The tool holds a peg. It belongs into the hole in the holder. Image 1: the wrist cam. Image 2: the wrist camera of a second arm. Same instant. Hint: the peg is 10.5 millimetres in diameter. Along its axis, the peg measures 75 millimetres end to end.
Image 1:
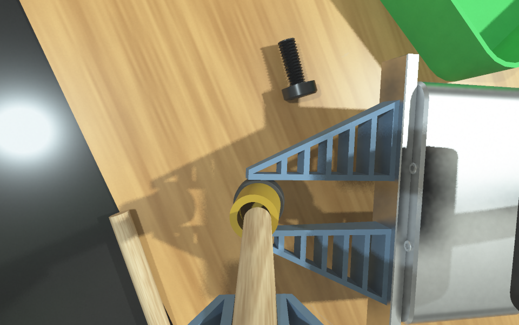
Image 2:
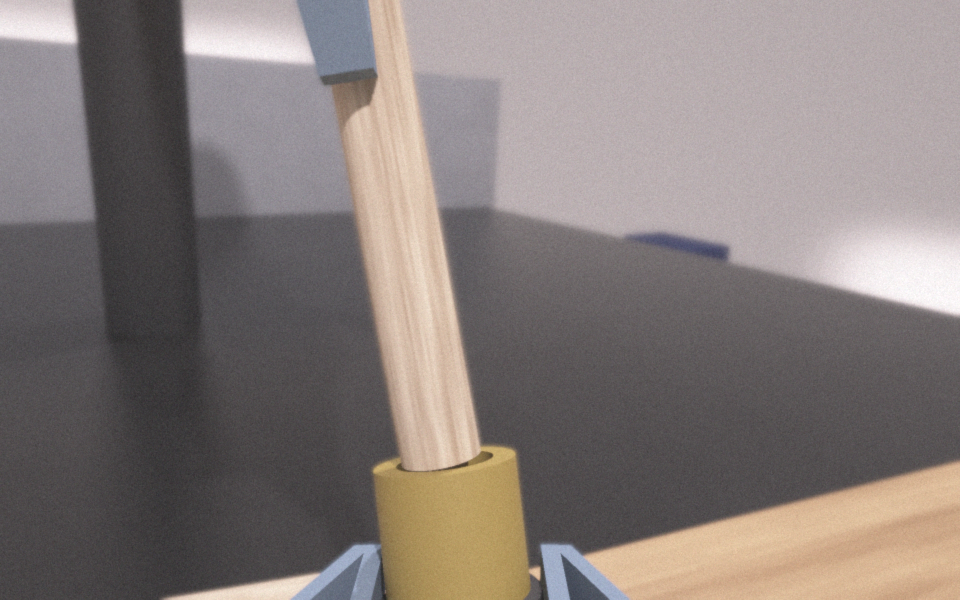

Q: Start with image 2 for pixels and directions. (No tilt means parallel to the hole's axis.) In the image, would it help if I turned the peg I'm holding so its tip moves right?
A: No
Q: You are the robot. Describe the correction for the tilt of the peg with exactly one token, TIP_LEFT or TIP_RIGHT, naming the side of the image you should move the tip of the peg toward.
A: TIP_LEFT
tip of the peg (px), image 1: (257, 220)
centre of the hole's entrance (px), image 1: (253, 218)
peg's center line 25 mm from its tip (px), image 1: (256, 252)
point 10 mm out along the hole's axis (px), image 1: (250, 228)
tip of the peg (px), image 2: (441, 457)
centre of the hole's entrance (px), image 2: (444, 460)
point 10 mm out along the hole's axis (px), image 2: (436, 385)
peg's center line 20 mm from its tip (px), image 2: (413, 306)
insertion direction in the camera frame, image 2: [0.11, 0.99, -0.05]
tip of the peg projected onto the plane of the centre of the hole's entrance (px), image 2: (441, 463)
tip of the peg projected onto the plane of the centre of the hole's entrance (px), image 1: (257, 219)
